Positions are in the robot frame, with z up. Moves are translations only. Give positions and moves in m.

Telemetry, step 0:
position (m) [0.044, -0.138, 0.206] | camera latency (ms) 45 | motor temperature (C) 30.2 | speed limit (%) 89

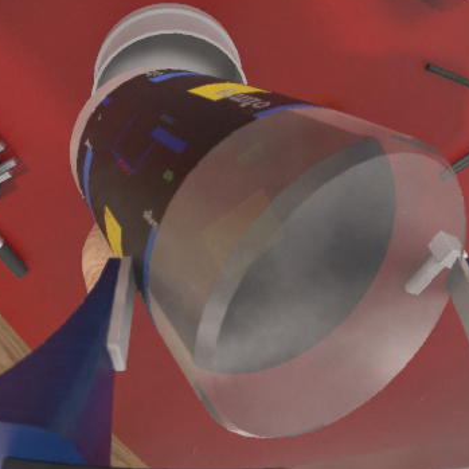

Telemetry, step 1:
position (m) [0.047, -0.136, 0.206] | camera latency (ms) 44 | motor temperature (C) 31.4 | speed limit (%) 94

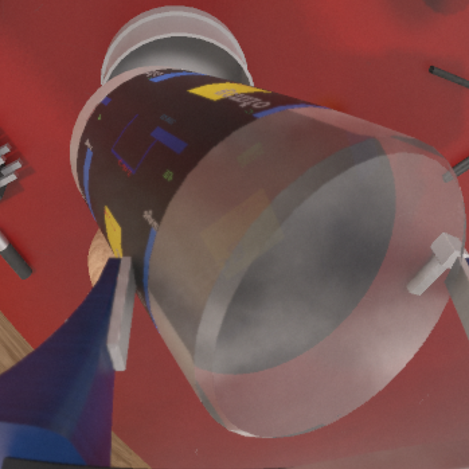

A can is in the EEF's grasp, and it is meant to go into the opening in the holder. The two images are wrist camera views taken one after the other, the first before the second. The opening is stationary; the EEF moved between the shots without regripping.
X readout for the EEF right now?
0.047 m
